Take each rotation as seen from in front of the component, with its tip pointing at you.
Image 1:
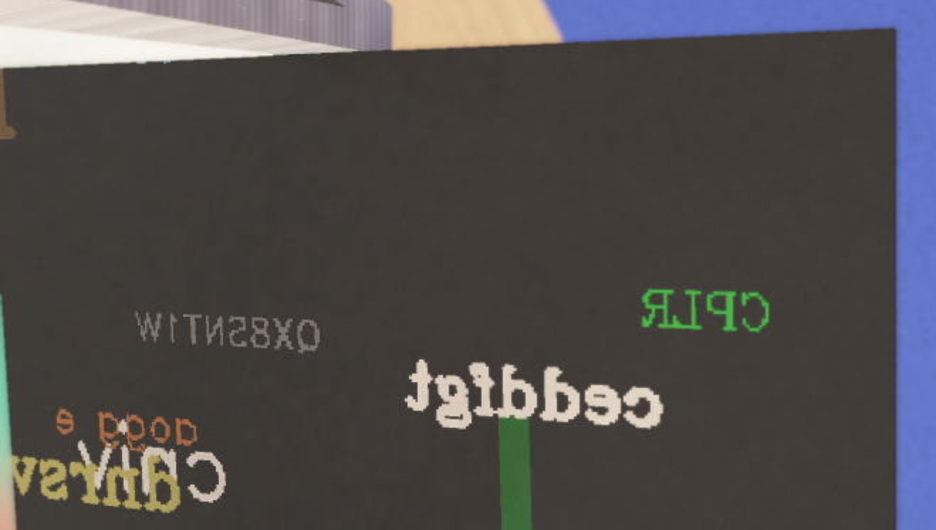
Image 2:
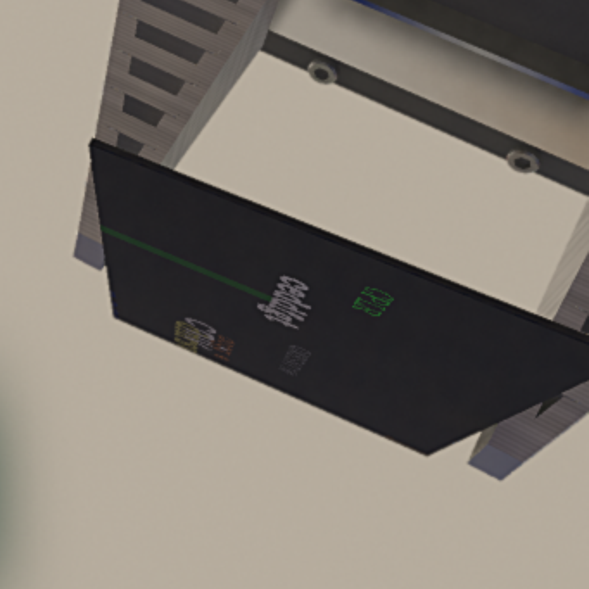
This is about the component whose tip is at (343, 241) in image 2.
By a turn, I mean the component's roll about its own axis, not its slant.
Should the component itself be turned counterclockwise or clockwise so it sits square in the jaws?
clockwise
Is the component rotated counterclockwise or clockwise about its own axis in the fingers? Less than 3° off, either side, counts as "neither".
counterclockwise
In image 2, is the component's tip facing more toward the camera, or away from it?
toward
